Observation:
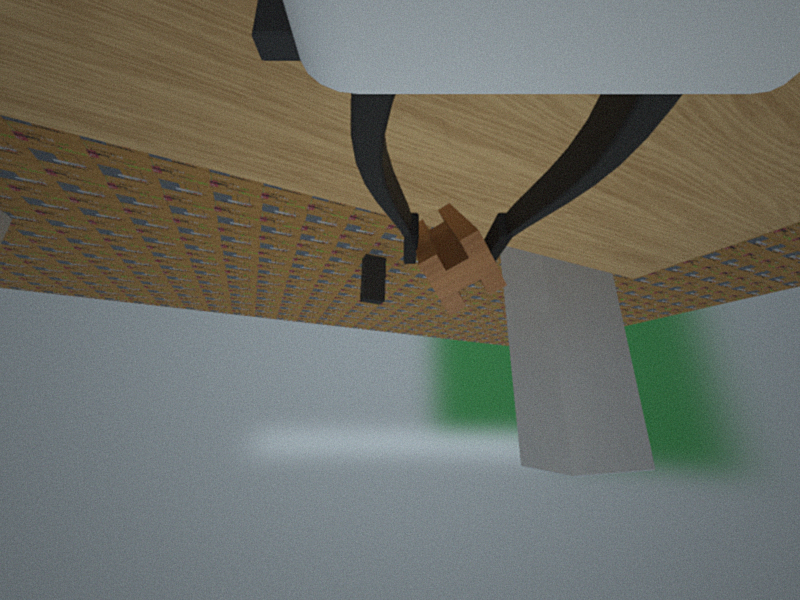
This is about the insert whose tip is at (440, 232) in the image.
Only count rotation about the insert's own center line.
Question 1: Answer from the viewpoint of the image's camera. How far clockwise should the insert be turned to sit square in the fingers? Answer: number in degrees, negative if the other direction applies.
31

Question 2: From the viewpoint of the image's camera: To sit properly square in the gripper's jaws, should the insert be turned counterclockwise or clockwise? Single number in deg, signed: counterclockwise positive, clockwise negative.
-31

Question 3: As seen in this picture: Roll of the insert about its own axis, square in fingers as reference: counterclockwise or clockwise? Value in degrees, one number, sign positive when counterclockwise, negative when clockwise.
31
